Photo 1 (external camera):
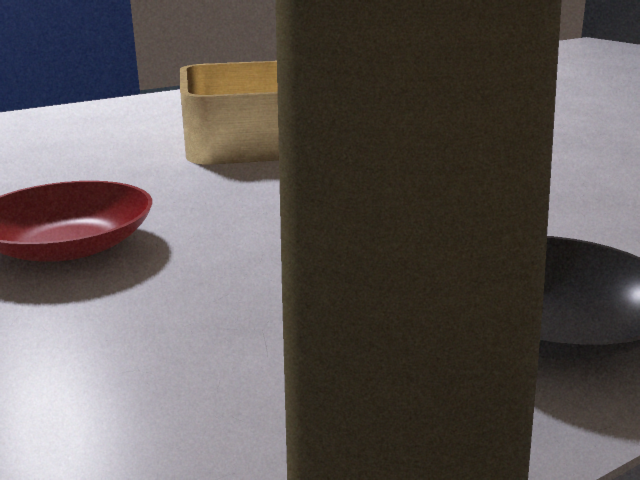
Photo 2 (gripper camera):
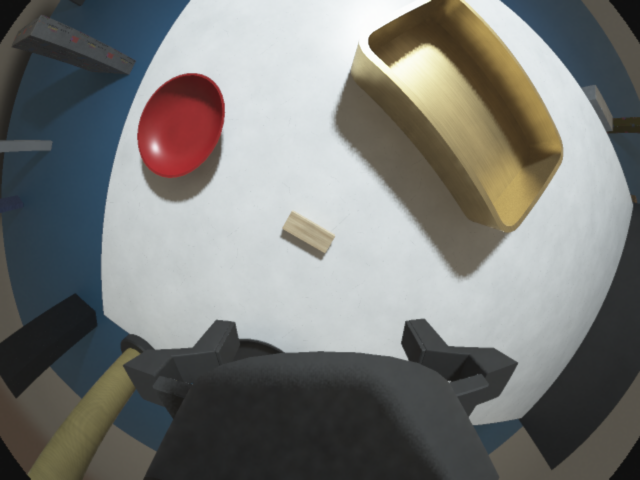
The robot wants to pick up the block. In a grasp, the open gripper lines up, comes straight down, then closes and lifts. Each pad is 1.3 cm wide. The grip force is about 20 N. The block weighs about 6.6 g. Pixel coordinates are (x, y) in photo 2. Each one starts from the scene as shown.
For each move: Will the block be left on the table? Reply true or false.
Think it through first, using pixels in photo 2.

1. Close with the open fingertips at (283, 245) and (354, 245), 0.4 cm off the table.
Way in: clear.
The fingers overlap it by 0.6 cm from their tips.
They meet a corner or a slope.
That's too steep for friction to hold.
Answer: true

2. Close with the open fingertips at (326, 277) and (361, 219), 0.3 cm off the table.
Way in: clear.
Between the pads: nothing. They close 1.0 cm to the side of it.
Answer: true

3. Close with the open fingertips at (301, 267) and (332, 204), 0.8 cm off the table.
Way in: clear.
The fingers overlap it by 0.3 cm from their tips.
Width at the pads: 2.1 cm
Once gripped, the pads press on it head-on.
Weight: about 6.6 g
Center of mass: (308, 231), 1.0 cm horizontally from the middle of where it's gripped
The pads can hold that.
Answer: false

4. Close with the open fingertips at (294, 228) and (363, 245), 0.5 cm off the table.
Way in: a finger hits the block at (291, 234).
Answer: true

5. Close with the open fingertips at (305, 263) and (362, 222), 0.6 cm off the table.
Way in: clear.
The fingers overlap it by 0.4 cm from their tips.
They only catch its edge, so the first finger pushes it aside.
Answer: true
